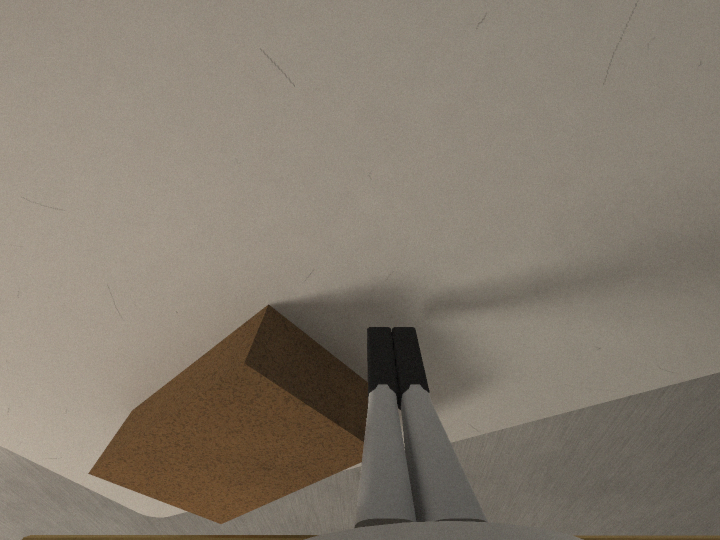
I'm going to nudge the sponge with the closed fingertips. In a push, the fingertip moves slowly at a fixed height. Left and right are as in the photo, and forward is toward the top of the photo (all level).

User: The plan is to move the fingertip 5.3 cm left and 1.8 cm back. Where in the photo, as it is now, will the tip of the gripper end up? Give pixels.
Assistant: (238, 374)

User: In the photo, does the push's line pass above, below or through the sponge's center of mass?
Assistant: Above it

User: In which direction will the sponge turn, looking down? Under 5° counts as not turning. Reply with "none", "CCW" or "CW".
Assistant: CCW
